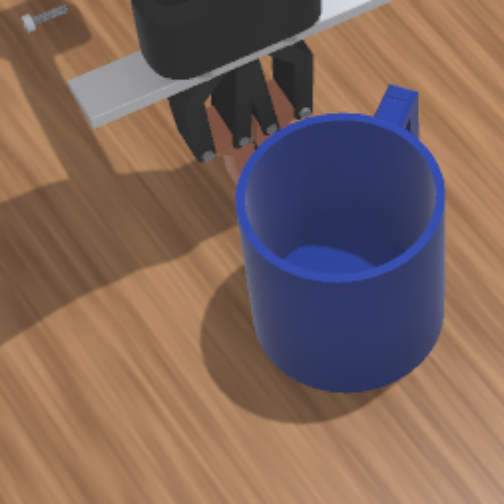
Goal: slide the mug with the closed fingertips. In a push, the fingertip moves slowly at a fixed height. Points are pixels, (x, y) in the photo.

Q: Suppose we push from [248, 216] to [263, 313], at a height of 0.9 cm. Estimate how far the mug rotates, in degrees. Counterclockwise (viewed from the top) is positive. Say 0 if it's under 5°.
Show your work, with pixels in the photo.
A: In the photo, it goes mostly down.
The center of mass is at [351, 251]. Projected to the push's height, it's at [353, 285].
The push's line passes left of the center of mass.
Pushing down, left of the center of mass, turns it counterclockwise.
Answer: 27
